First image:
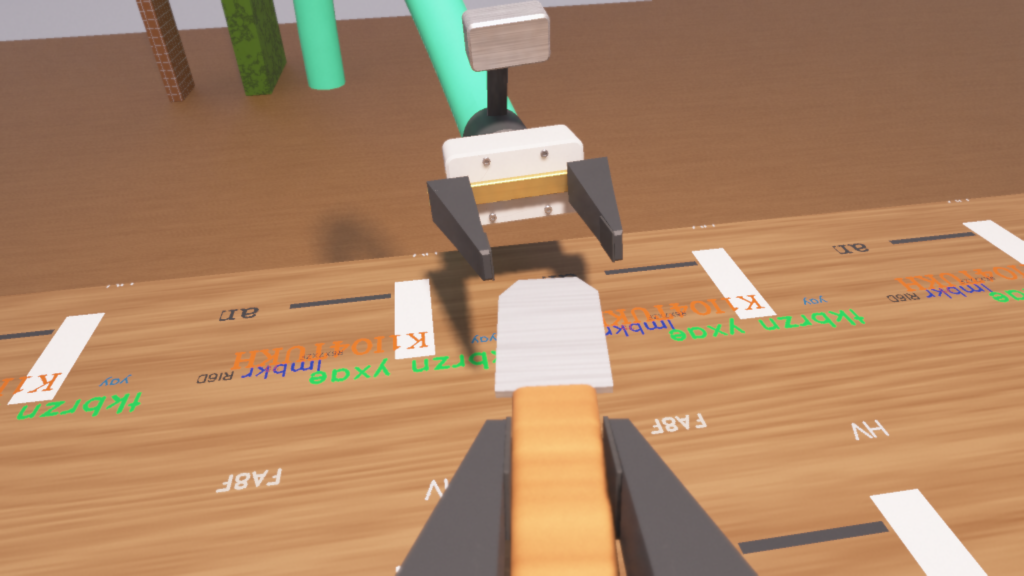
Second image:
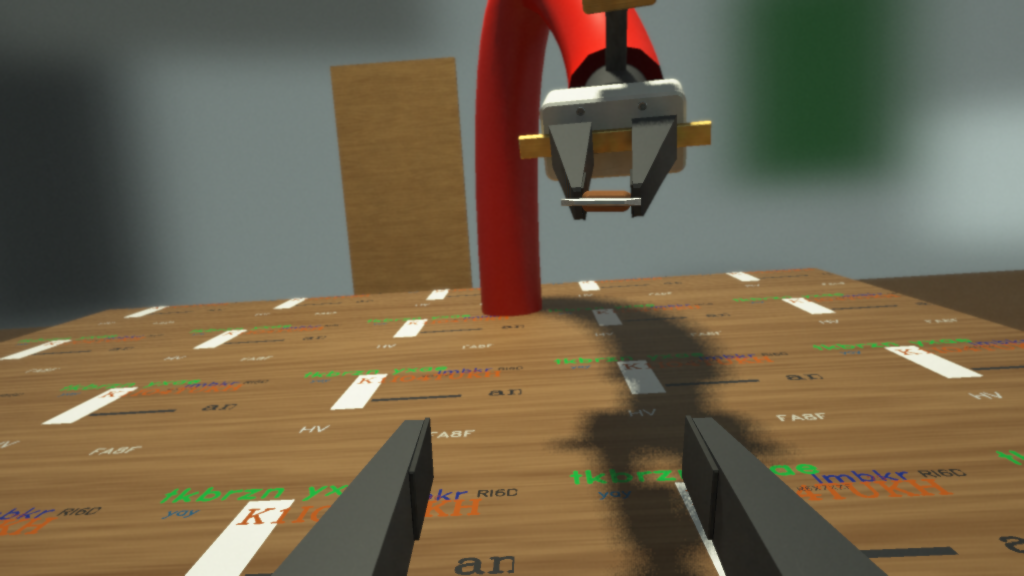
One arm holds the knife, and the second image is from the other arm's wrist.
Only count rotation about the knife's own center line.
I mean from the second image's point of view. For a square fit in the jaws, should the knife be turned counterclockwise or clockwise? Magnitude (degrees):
Counterclockwise, 2.9°

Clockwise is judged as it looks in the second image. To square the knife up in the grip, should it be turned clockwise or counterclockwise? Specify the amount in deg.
Counterclockwise, 2.9°

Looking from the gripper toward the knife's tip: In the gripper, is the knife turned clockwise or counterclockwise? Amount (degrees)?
Counterclockwise, 2.9°

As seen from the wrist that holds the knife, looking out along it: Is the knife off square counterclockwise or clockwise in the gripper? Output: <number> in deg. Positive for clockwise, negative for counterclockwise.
-2.9
